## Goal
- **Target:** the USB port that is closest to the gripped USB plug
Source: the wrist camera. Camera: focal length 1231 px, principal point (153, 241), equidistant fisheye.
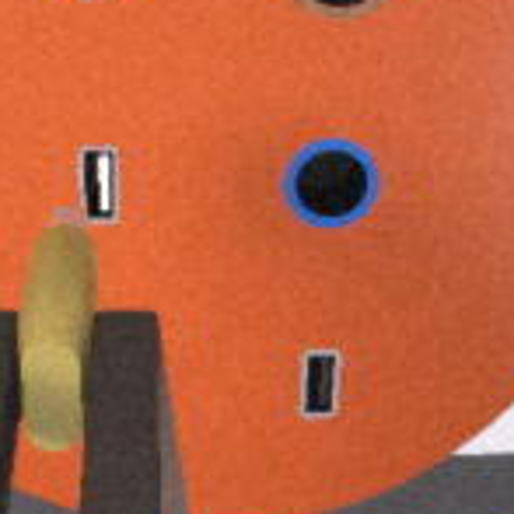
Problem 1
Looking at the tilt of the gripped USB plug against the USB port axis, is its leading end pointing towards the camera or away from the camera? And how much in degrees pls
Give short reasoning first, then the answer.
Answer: If it were straight, the gripped USB plug would be seen about 25° from end-on
It's seen about 26° from end-on
Its tail end leans 26 - 25 = 1° away from the camera, so its leading end points towards the camera
So: Towards, 1°
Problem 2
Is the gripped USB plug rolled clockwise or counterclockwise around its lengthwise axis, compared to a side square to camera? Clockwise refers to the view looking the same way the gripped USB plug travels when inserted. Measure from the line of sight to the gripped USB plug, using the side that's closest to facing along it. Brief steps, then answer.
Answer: Across its leading end, its midline runs from (54, 245) to (88, 245)
Square to the camera, that would run from (54, 243) to (87, 248)
So it's rolled about 8° counterclockwise
So: Counterclockwise
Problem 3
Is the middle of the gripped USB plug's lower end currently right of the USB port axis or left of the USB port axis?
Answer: Left
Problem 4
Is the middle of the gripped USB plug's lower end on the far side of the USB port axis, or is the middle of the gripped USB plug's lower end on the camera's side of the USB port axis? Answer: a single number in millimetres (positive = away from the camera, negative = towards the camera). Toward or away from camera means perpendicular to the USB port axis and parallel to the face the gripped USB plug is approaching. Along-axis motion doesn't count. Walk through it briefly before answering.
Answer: Leading end at (71, 245), USB port at (99, 185)
Gap along the axis ≈ 42.4 mm
Pushed straight in, it lands at (87, 139)
Its miss has a component of 44.4 px towards the camera
Scale that way ≈ 5.59 px/mm
Offset = 44.4 / 5.59 = 7.9 mm
So: -7.9
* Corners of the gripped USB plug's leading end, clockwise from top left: (52, 204), (86, 204), (89, 285), (56, 285)
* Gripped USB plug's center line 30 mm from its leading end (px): (56, 362)
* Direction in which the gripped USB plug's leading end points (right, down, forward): [0.00, -0.43, 0.90]
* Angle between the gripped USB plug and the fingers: 4°
